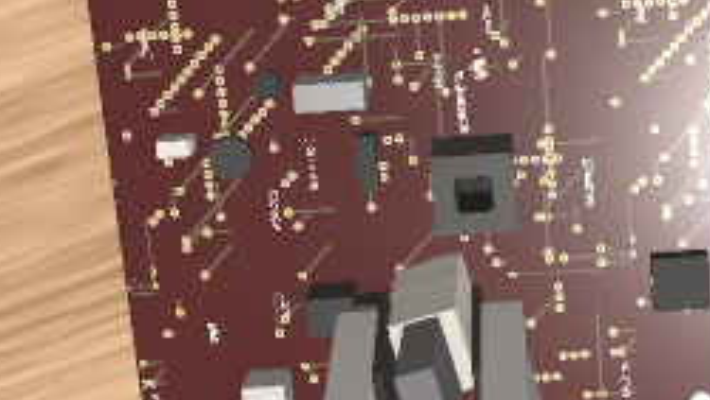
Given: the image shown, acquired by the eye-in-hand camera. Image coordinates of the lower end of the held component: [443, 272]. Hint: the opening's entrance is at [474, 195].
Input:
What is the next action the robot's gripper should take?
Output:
Roll the held component 12° clockwise, as seen from its rear end. Shift the held component 3.2 mm to the right and 4.7 mm toward the viewer. Then guide it straight in.
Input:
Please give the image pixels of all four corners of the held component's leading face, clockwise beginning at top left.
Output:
[421, 260], [455, 251], [465, 283], [431, 292]
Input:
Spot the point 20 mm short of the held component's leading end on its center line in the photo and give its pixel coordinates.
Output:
[435, 334]
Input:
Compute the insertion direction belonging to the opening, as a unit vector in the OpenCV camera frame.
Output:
[-0.01, -0.20, 0.98]
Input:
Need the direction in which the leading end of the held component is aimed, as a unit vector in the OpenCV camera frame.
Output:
[-0.01, -0.20, 0.98]
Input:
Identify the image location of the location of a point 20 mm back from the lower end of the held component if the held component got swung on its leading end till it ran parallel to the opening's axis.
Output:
[435, 334]
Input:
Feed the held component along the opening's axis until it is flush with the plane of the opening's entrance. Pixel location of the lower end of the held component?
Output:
[449, 222]
